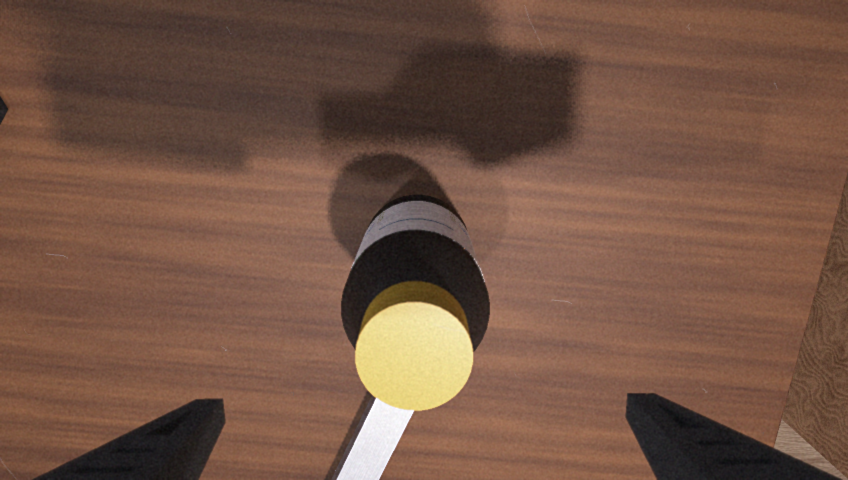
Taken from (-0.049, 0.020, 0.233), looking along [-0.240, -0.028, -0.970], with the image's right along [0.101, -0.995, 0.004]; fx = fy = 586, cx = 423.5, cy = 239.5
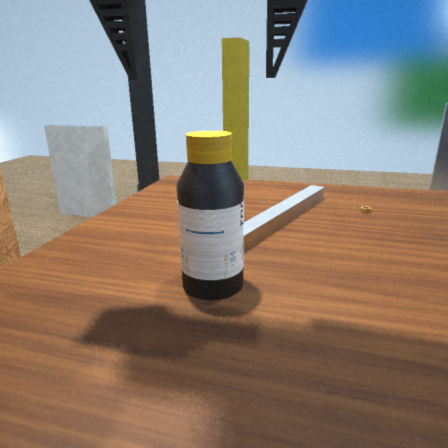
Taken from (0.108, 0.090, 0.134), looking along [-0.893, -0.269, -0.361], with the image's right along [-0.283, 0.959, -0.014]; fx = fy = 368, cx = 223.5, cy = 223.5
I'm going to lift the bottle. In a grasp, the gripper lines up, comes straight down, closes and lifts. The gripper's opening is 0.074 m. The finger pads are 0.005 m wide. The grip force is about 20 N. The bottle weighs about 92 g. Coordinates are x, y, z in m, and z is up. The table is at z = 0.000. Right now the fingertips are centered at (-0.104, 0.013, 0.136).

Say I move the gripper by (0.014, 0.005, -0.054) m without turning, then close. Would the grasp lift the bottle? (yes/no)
no

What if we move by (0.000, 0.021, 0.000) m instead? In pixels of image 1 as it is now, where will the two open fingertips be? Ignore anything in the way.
(108, 400) and (512, 394)

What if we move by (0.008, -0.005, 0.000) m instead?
(252, 371) and (662, 366)

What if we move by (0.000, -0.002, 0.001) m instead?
(235, 413) and (638, 407)

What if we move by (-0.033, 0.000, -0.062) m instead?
(289, 401) and (536, 398)
